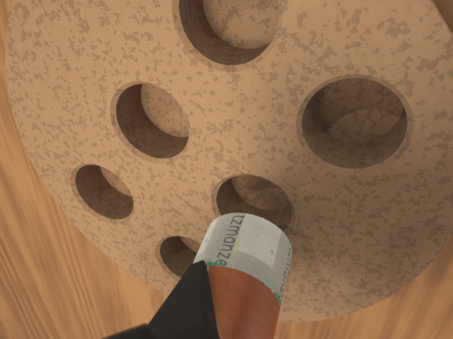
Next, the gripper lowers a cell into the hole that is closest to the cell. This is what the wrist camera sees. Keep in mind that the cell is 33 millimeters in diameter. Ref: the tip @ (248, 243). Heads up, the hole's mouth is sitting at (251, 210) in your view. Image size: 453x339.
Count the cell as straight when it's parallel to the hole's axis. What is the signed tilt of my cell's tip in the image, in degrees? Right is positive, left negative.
-4°

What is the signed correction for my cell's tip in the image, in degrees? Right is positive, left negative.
4°

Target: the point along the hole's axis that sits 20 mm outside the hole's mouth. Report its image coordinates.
(237, 242)

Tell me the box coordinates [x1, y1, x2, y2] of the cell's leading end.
[208, 212, 292, 271]

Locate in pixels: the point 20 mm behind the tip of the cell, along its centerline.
(234, 287)

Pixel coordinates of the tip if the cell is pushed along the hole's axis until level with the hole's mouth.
(262, 211)

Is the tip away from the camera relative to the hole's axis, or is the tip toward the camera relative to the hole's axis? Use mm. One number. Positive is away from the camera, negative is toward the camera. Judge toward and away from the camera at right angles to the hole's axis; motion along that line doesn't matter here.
-2

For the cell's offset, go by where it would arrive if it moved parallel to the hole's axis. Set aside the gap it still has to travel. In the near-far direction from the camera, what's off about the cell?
It's too near the camera.

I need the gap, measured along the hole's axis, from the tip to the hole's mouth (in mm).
20

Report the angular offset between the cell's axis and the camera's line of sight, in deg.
51

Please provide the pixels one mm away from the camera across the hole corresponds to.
1.7

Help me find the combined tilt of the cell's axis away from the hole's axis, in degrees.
6
